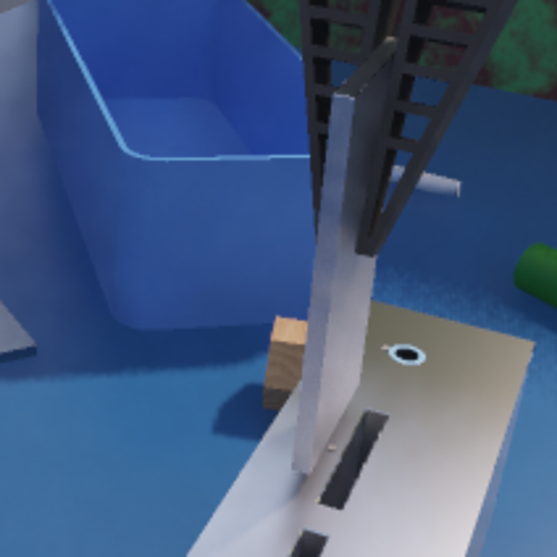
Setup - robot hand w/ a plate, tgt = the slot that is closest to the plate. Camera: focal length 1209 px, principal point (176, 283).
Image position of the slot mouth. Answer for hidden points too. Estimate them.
(355, 455)
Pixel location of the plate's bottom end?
(327, 424)
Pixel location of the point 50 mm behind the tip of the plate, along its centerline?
(349, 247)
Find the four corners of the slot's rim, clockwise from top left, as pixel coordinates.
(367, 408), (388, 414), (341, 509), (317, 502)
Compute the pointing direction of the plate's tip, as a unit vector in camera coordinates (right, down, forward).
[-0.04, 0.87, 0.49]
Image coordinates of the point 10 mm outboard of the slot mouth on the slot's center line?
(361, 422)
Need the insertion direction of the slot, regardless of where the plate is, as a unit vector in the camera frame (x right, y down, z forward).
[-0.07, 0.88, 0.47]
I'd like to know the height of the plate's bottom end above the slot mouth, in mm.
4.4 mm
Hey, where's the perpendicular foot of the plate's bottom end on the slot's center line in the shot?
(357, 441)
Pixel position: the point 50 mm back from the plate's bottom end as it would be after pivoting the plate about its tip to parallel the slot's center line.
(355, 246)
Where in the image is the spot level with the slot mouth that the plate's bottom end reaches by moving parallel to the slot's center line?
(324, 439)
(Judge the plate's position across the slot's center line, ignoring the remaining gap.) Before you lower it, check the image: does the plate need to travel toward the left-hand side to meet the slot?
No
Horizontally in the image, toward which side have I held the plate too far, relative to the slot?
The left.
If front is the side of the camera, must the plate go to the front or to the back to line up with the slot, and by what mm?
To the front, 4.7 mm.
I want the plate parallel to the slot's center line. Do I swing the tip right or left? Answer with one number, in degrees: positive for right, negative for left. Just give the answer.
-1
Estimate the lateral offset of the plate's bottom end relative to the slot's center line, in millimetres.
9.4 mm
